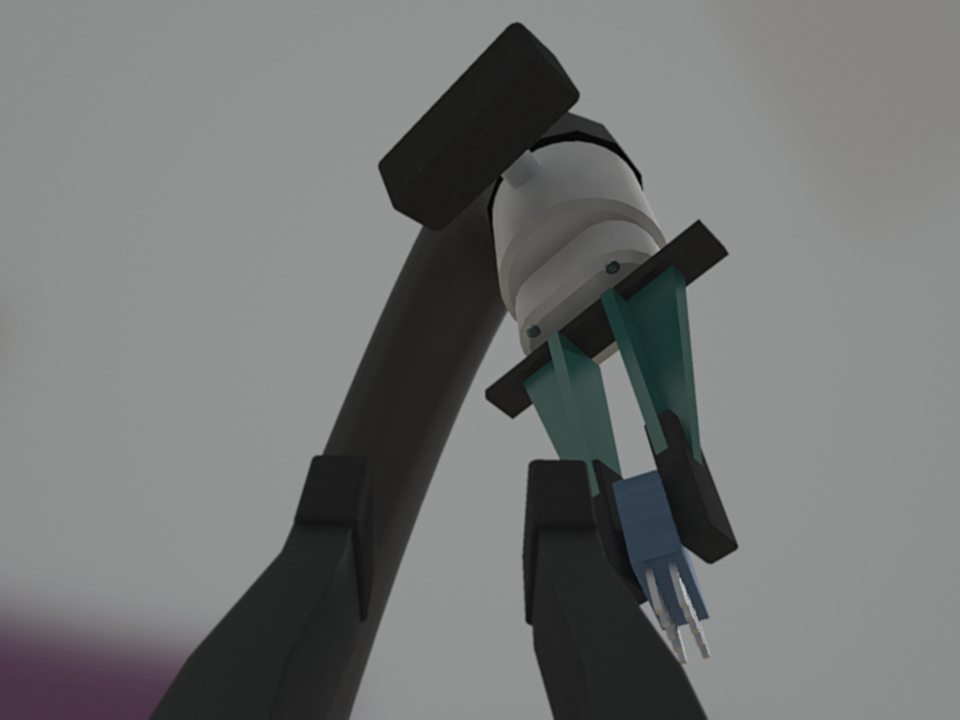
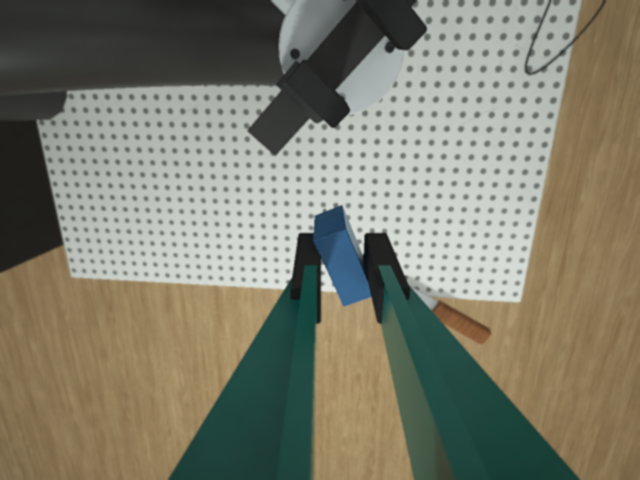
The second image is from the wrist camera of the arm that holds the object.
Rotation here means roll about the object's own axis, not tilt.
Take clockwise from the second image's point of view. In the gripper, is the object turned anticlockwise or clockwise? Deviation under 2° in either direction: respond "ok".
anticlockwise

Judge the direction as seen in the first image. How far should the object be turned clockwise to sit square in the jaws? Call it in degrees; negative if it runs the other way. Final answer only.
-22

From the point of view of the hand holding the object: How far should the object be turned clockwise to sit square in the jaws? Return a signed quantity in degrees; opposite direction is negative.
+22

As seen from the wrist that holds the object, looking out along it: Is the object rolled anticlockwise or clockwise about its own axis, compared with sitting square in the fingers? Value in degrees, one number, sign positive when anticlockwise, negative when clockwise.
+22

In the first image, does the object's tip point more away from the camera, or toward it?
toward
